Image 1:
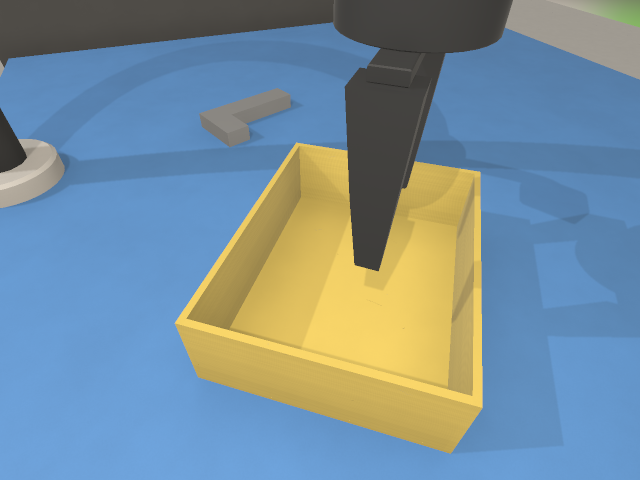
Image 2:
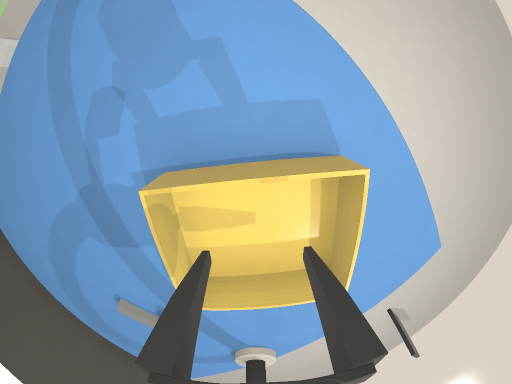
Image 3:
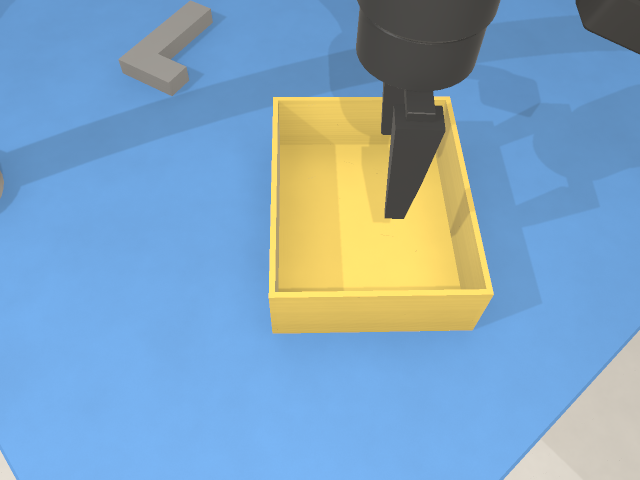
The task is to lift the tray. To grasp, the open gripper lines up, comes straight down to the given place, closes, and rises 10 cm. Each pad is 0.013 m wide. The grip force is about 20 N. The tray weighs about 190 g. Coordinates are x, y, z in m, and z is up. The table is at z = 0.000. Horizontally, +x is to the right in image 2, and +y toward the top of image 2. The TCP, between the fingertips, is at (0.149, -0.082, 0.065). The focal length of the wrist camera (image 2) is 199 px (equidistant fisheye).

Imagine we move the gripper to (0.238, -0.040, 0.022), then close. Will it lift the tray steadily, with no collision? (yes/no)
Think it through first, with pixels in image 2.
Open fingertips: (314, 185) and (379, 183)
Their height above the table: 0.022 m
Way in: clear.
The fingers overlap it by 0.032 m from their tips.
Width at the pads: 0.004 m
Once gripped, the pads press on it head-on.
Weight: about 190 g
Center of mass: (259, 236), 0.102 m horizontally from the middle of where it's gripped
The pads can hold that.
Answer: yes

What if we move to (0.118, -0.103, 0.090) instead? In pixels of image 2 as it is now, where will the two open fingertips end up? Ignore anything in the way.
(170, 292) and (264, 295)

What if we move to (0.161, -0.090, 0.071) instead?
(226, 268) and (318, 262)

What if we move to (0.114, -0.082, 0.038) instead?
(179, 235) and (257, 234)

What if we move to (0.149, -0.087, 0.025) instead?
(218, 234) and (293, 231)
